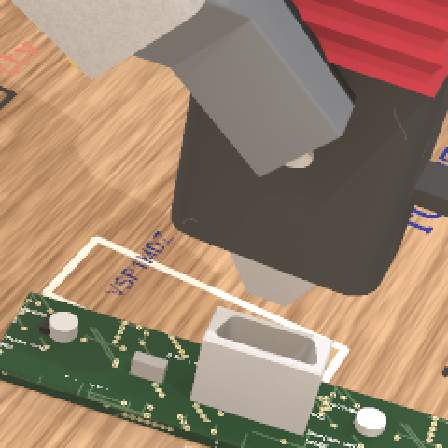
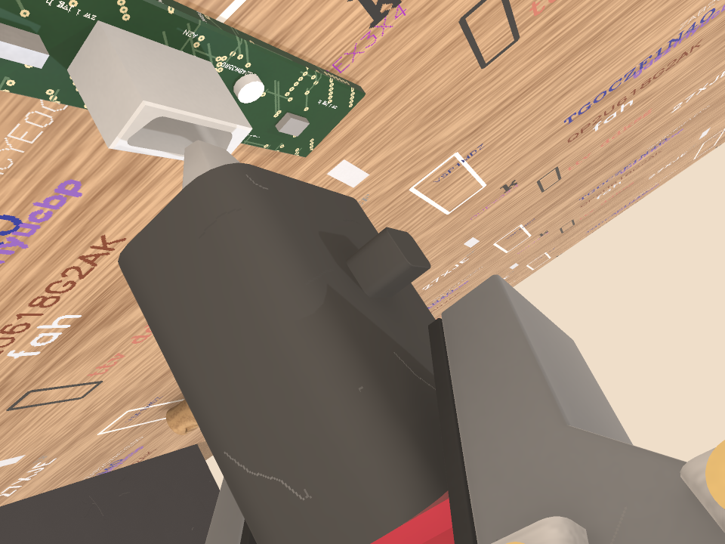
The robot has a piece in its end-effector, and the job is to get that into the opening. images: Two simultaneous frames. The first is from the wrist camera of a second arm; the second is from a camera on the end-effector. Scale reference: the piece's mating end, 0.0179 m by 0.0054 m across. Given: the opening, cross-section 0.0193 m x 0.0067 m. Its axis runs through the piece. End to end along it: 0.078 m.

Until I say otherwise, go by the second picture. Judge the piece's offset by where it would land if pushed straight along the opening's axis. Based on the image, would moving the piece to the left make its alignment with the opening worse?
No
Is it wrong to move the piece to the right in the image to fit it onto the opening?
Yes
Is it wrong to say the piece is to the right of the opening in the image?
No
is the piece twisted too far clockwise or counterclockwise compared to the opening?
clockwise
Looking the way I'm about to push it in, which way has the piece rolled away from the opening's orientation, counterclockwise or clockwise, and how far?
Clockwise, 7°.
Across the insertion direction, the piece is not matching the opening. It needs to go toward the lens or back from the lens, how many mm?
Back from the lens, 4 mm.
